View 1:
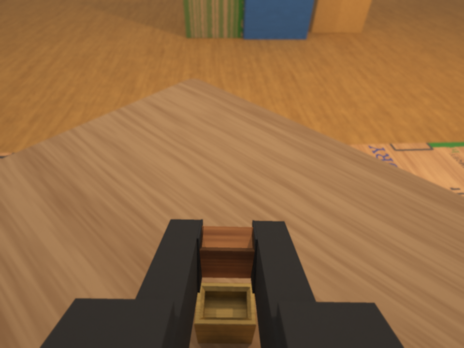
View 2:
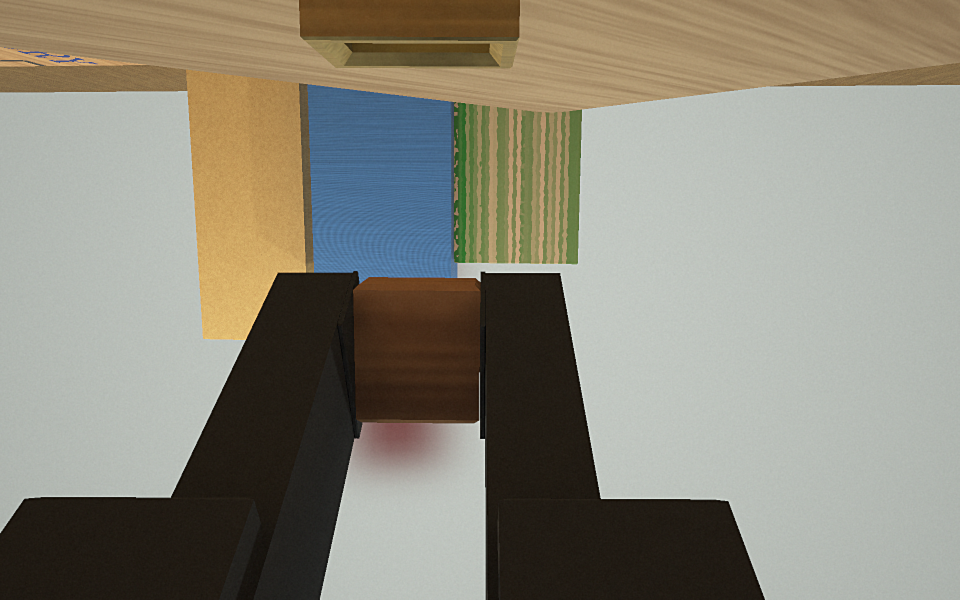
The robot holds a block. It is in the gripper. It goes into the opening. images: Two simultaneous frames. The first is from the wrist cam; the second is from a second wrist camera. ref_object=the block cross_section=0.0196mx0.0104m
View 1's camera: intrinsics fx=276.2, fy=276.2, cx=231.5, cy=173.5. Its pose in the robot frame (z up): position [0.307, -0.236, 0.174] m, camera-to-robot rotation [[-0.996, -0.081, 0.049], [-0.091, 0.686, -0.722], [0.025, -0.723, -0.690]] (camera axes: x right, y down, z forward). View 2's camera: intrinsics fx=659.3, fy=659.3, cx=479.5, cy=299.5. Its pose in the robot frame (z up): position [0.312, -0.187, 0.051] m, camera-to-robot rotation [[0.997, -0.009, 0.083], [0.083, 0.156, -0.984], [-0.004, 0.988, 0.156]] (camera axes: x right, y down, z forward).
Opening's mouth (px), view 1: (225, 302)
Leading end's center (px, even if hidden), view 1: (226, 267)
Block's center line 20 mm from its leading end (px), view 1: (227, 240)
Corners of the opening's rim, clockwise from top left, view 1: (204, 289), (247, 290), (247, 316), (202, 315)
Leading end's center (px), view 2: (419, 280)
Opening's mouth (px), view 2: (417, 55)
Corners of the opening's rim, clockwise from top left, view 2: (335, 45), (490, 46), (489, 64), (352, 63)
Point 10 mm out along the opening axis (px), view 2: (417, 123)
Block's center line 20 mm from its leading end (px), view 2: (420, 400)
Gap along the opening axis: 34.6 mm
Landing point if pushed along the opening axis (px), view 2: (417, 57)
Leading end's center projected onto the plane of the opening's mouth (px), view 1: (225, 300)
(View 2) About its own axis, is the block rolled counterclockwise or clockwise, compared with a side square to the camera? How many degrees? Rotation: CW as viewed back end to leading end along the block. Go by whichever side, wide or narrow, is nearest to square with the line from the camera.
Counterclockwise, 5 deg
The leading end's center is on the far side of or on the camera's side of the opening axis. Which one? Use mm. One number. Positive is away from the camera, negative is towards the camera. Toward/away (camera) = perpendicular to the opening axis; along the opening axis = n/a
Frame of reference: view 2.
1.0
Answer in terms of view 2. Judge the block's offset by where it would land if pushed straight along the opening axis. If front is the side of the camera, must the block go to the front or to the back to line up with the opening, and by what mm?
To the front, 1.0 mm.
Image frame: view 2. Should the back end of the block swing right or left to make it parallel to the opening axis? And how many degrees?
0 deg
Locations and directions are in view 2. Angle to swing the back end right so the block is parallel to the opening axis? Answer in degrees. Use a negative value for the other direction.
0
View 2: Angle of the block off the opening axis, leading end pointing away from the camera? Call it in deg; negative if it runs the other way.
0
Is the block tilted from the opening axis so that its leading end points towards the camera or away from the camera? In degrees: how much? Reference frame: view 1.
0 deg
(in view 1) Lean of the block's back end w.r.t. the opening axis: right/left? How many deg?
0 deg
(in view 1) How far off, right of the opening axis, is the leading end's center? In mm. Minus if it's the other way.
0.0
